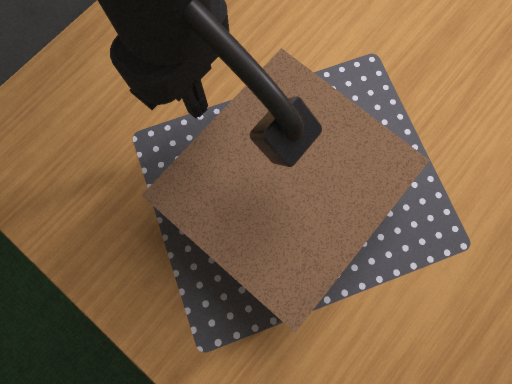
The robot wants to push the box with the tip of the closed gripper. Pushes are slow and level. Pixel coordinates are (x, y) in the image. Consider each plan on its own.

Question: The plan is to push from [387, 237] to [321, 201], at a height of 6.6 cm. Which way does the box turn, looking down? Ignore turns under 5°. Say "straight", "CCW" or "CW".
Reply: straight

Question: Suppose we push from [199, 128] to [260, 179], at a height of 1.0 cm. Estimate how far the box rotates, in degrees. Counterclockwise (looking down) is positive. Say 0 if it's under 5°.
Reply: 0

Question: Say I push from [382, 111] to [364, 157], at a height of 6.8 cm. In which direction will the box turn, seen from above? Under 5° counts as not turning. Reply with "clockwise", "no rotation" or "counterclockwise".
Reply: clockwise

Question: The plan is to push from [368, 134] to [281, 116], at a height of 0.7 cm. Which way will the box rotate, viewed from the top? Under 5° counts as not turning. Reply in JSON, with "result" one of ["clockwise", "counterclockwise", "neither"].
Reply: {"result": "counterclockwise"}

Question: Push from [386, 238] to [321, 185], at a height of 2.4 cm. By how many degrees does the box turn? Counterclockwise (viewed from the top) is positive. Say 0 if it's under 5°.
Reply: 6

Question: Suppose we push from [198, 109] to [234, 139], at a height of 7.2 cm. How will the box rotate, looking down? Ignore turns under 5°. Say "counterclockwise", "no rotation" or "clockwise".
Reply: no rotation

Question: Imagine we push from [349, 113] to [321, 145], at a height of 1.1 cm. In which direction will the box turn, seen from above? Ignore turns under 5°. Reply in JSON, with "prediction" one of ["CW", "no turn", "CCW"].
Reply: {"prediction": "no turn"}

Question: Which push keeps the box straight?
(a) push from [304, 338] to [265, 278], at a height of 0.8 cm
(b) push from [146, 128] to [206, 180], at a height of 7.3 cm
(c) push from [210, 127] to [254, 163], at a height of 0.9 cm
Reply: (c)
